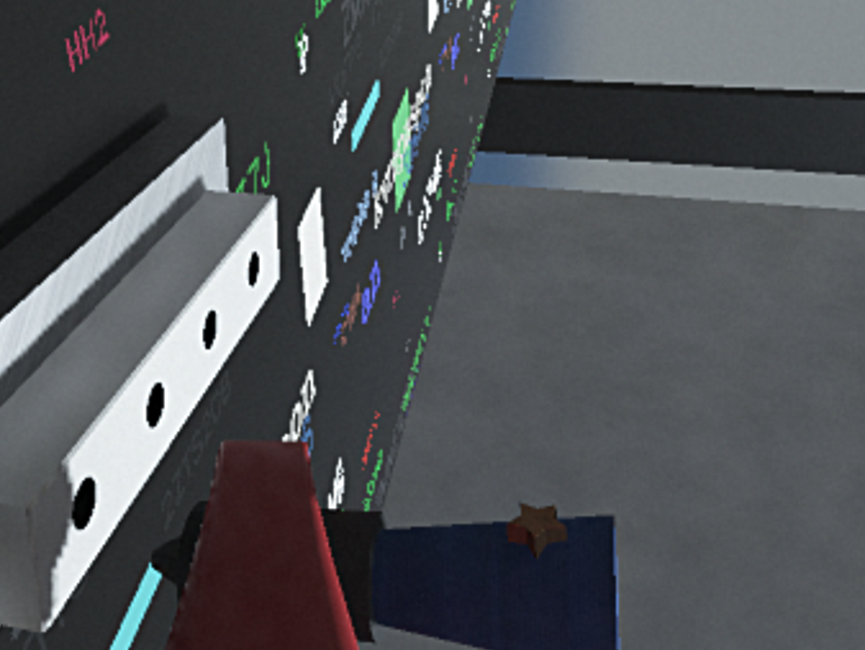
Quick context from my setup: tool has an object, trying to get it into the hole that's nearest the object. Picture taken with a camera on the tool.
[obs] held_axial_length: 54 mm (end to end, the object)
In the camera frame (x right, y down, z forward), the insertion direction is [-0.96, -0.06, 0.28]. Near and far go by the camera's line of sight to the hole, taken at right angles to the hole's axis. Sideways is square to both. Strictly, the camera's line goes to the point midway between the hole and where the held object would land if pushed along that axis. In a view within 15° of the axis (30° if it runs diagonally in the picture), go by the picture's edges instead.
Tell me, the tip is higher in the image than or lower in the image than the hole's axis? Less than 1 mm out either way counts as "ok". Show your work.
Tip at [155, 558], hole at [84, 503]
Gap along the axis ≈ 11.6 mm
Pushed straight in, it lands at [69, 542]
Its miss has a component of 41.0 px down in the image
Scale that way ≈ 8.42 px/mm
Offset = 41.0 / 8.42 = 4.9 mm
Answer: Lower
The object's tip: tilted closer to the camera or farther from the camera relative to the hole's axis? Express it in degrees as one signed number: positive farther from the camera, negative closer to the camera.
3
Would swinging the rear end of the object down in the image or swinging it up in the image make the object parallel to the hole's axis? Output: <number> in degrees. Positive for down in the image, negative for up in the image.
5
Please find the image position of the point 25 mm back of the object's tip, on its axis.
[354, 574]
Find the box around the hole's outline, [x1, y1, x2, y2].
[72, 476, 96, 531]
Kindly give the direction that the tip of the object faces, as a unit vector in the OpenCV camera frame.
[-0.96, 0.04, 0.29]
